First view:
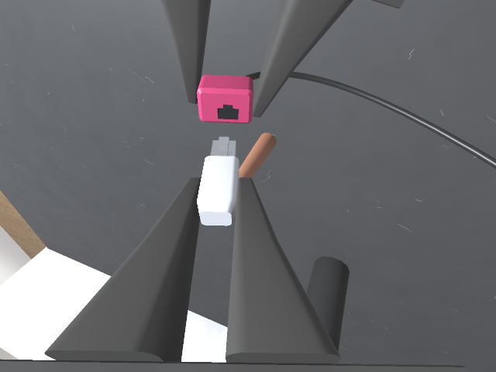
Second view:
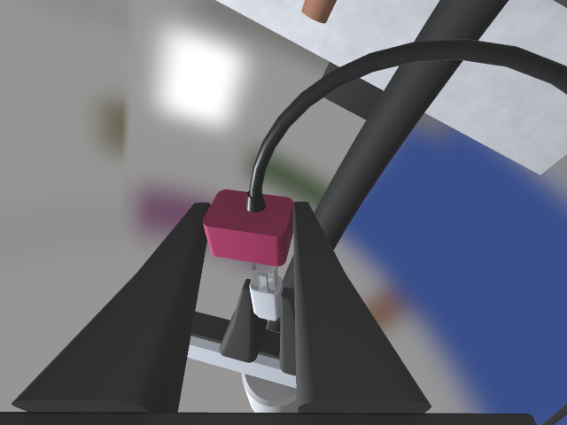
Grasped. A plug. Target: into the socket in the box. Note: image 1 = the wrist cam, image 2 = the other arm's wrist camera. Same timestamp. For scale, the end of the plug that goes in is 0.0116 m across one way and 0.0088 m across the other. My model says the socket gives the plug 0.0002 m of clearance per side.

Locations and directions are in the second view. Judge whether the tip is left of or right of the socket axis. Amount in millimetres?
right, 1.2 mm
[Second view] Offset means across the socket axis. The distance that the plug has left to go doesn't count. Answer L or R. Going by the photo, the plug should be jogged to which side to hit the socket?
L
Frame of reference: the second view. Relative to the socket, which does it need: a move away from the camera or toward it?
toward
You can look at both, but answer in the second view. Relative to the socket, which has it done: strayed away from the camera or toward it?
away
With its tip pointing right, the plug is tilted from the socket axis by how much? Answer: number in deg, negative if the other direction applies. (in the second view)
0
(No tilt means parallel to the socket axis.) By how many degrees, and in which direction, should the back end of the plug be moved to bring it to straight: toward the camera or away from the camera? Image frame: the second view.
2°, toward the camera
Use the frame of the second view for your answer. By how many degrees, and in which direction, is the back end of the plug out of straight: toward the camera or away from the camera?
2°, away from the camera
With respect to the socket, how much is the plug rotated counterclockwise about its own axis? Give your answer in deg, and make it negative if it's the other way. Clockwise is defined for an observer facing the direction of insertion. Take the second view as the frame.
+2
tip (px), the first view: (224, 145)
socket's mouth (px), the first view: (228, 113)
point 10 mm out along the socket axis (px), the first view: (226, 123)
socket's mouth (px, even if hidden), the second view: (259, 238)
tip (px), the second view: (264, 265)
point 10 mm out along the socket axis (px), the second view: (260, 253)
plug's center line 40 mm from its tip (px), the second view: (268, 306)
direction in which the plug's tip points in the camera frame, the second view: [-0.02, -0.71, -0.71]
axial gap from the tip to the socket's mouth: 24.5 mm
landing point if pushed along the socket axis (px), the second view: (261, 231)
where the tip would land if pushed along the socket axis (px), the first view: (227, 120)
